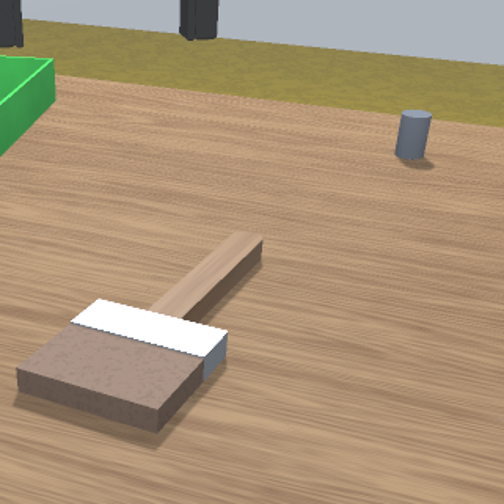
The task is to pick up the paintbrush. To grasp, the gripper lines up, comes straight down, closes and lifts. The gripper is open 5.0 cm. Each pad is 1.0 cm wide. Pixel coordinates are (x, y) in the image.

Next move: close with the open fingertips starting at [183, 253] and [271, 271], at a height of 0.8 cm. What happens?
It's held firmly, and lifts cleanly.
